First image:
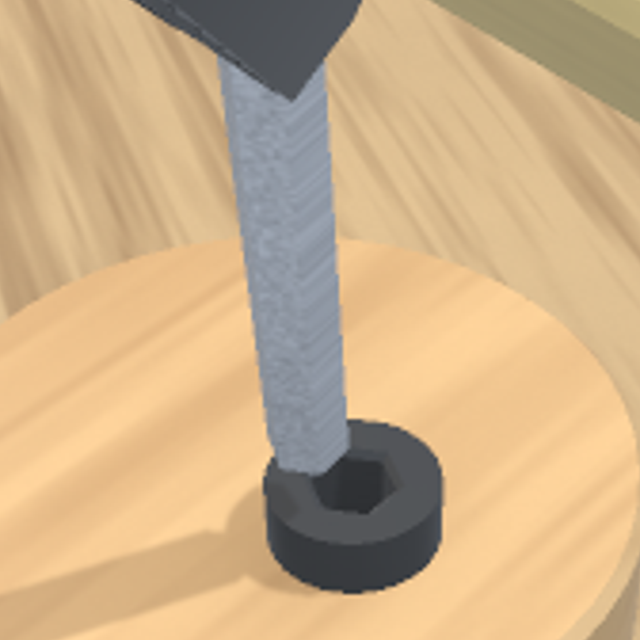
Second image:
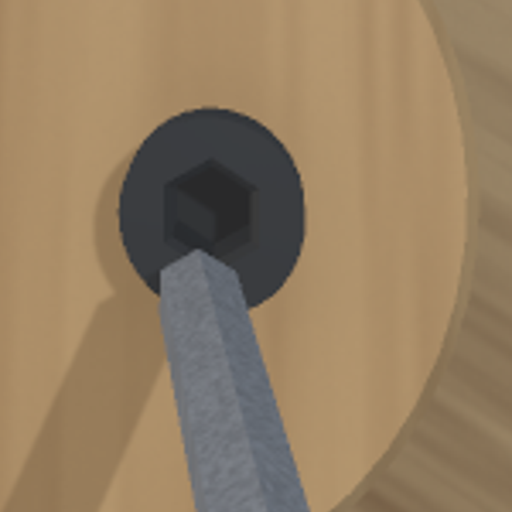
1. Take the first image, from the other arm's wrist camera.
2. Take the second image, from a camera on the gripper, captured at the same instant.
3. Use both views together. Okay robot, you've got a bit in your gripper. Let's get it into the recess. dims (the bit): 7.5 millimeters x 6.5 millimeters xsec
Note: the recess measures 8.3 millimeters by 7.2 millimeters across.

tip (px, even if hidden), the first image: [308, 444]
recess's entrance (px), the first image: [353, 479]
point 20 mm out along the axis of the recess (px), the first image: [348, 311]
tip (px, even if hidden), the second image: [197, 290]
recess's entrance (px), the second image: [211, 215]
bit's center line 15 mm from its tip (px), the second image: [218, 378]
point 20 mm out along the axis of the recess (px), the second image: [202, 265]
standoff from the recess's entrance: 7.2 mm
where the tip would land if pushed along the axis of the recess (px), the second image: [200, 271]
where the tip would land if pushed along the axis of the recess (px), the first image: [311, 501]

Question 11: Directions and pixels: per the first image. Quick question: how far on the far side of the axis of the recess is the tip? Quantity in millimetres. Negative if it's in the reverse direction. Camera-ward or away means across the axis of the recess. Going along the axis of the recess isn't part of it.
-2.8

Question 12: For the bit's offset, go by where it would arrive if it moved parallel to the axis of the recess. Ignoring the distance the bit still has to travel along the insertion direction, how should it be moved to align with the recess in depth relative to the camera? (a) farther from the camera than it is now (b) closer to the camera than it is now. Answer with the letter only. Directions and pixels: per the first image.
a

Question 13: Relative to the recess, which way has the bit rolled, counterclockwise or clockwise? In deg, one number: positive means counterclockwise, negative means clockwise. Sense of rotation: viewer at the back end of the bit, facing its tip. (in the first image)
0

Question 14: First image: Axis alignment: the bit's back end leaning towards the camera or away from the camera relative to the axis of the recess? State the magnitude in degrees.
14 degrees towards

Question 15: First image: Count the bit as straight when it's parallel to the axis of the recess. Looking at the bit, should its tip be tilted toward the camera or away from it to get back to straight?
toward

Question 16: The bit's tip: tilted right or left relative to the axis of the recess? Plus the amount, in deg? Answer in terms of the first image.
1 degree right

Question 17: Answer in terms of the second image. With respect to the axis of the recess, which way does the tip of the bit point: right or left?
left

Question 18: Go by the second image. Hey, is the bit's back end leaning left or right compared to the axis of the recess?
right

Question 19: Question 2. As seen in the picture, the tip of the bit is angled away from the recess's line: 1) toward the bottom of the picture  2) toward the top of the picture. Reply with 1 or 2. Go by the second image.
2

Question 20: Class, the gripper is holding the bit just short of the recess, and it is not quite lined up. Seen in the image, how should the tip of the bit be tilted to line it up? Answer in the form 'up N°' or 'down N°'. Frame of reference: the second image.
down 11°

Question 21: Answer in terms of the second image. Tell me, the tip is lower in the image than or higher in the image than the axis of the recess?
lower

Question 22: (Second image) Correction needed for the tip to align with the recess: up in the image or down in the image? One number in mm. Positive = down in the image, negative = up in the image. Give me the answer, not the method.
-4.7
